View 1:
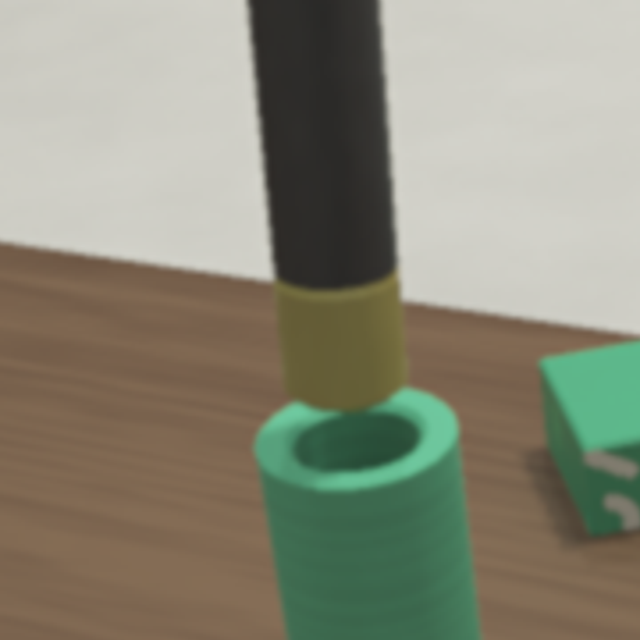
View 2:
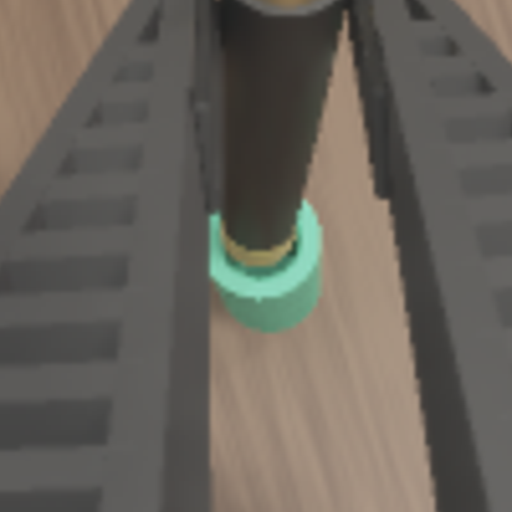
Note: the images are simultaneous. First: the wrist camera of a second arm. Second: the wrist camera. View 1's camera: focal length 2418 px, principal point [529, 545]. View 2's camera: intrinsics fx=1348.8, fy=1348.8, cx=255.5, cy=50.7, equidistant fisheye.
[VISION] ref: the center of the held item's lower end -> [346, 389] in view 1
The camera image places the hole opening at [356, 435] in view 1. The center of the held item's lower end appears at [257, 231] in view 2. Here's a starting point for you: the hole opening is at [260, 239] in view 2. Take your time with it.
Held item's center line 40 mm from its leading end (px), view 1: [316, 35]
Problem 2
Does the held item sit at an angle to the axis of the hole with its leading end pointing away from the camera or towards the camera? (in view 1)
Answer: Towards
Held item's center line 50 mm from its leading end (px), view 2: [264, 160]
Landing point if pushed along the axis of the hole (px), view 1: [352, 436]
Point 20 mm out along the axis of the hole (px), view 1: [333, 274]
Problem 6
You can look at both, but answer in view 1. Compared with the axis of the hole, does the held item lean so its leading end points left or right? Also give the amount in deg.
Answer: Left, 3°
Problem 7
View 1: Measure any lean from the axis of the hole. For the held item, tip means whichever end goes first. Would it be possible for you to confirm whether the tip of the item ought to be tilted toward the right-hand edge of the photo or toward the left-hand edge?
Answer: It ought to be tilted toward the right-hand edge.
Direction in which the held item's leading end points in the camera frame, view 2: [-0.02, 0.34, 0.94]
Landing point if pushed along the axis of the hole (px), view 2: [258, 238]
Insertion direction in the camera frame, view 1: [0.08, 0.84, 0.54]
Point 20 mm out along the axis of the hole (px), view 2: [255, 216]
